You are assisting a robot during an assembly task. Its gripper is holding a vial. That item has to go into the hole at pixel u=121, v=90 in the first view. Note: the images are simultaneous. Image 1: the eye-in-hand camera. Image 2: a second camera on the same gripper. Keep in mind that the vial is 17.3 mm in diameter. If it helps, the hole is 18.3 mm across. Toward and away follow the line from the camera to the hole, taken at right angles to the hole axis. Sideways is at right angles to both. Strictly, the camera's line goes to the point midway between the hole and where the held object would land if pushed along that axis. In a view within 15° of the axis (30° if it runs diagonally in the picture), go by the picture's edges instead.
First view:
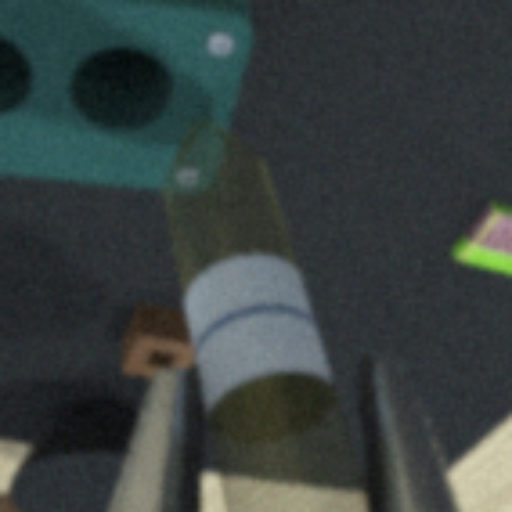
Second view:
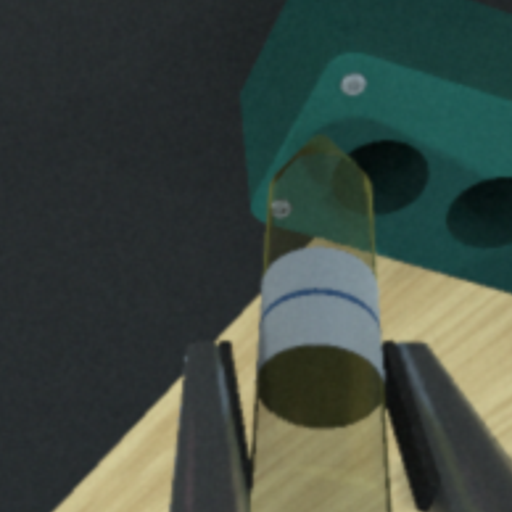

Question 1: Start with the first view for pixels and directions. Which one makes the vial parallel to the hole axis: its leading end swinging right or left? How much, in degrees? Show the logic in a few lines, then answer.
Leading end at (201, 126)
50 mm back along its center line: (257, 348)
If it were straight, that would be at (215, 351)
The difference has a component of 42.0 px right
At about 7.12 px/mm, that's 42.0 / 7.12 = 5.9 mm
Its rear end leans asin(5.9 / 50) = 7° that way, so its leading end points left
So: Right, 7 degrees

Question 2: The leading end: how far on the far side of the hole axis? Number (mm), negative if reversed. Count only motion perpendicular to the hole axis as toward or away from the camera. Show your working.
The first view: leading end at (201, 126), hole at (121, 90)
The second view: leading end at (319, 144), hole at (380, 178)
Let g be the gap along the axis, d the offset away from the first view's camera, and s the offset to the right in the first view
s ≈ 14.2 mm
In the first view it looks 5.7 mm out along the axis: 0.59 g + 0.81 d - 0.06 s = 5.7
In the second view it looks -9.0 mm out along the axis: 0.63 g - 0.67 d - 0.39 s = -9.0
Solving: g = 1.8 mm, d = 6.8 mm
So: 6.8
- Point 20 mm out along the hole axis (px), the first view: (117, 164)
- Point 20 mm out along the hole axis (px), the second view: (398, 247)
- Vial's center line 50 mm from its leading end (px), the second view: (318, 335)
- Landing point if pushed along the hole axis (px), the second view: (318, 138)
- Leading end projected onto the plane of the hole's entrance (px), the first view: (201, 120)
